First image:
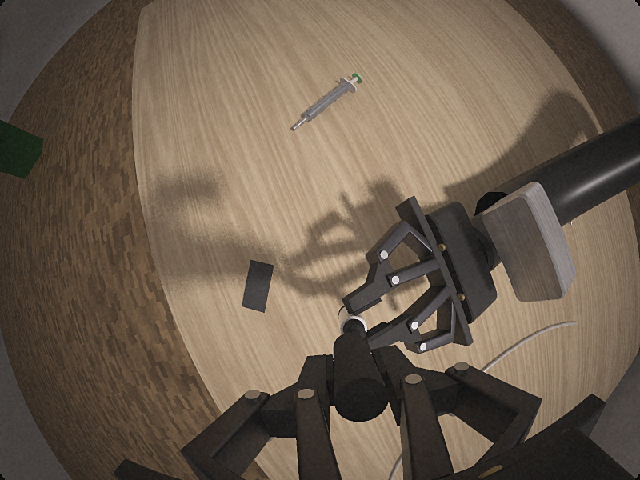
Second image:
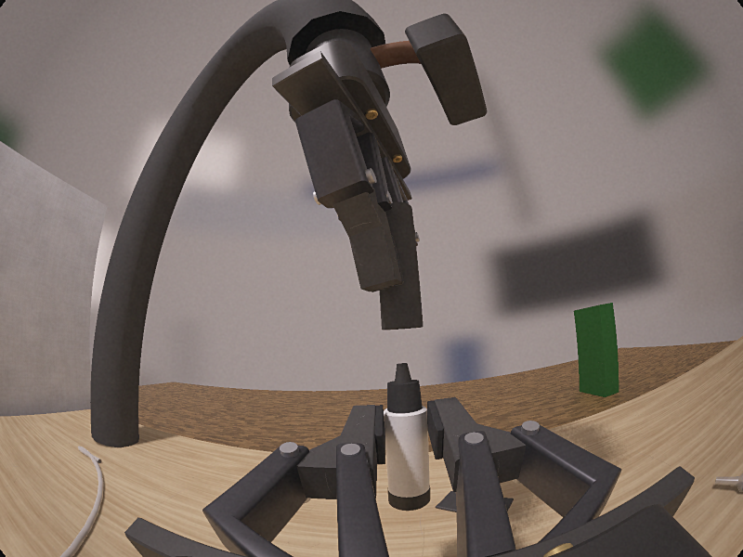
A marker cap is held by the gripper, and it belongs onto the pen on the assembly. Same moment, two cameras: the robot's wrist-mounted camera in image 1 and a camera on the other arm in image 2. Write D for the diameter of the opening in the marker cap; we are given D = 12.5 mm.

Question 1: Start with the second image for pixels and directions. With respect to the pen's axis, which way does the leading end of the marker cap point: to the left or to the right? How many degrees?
1° left
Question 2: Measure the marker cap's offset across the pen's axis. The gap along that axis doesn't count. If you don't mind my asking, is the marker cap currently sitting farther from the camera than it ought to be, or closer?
farther
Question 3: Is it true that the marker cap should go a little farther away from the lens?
No
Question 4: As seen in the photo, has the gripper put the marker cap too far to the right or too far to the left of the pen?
It has put it too far to the right.
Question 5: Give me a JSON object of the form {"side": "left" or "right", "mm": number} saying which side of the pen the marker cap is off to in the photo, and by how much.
{"side": "right", "mm": 1}
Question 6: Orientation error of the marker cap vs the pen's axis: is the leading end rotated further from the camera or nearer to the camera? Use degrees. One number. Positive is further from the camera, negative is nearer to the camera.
1
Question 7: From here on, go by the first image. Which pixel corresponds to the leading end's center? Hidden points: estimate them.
[349, 347]
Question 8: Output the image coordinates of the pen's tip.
[356, 338]
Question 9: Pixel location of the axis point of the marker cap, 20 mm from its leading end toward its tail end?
[354, 366]
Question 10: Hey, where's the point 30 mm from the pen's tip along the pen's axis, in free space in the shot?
[363, 363]
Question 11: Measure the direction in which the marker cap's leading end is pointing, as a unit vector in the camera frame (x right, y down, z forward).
[0.04, 0.09, 0.99]
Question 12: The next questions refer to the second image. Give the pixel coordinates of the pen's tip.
[402, 363]
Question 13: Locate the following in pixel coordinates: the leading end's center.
[402, 328]
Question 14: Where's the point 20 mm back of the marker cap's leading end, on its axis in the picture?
[398, 272]
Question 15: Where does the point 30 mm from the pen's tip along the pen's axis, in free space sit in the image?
[395, 275]
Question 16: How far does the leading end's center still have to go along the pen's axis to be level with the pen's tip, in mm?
12 mm
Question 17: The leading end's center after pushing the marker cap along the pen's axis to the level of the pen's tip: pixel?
[404, 362]
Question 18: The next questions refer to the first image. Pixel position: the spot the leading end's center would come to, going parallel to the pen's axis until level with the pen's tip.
[348, 339]
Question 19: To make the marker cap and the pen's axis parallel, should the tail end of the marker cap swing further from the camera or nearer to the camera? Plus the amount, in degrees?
1° further
